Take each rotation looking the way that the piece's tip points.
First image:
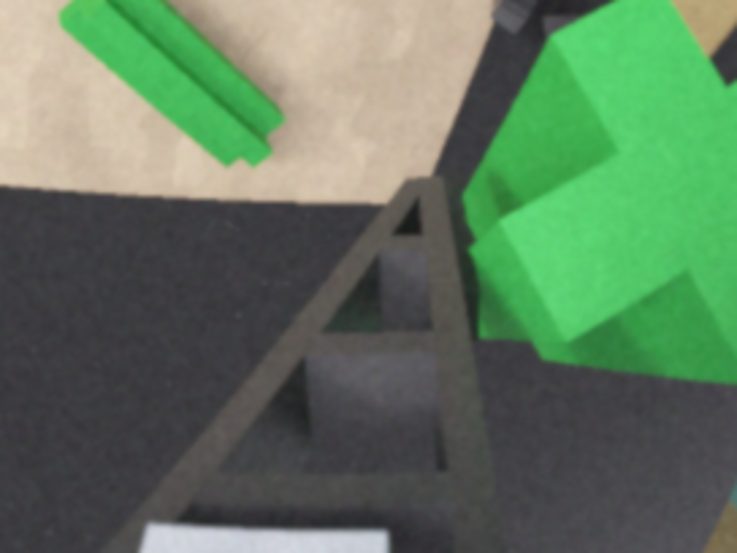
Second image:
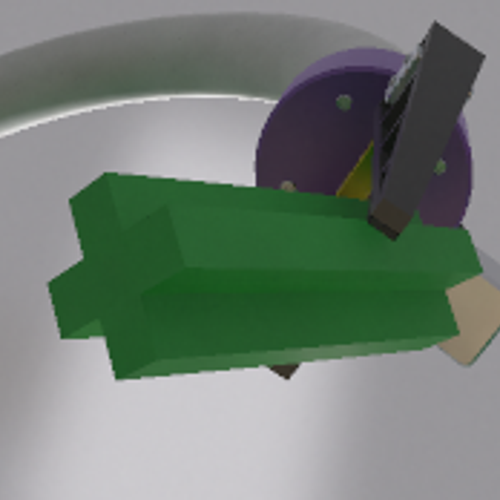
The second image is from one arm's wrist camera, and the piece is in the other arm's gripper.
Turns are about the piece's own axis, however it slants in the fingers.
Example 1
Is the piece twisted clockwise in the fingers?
no
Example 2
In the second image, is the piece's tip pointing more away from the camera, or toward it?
toward
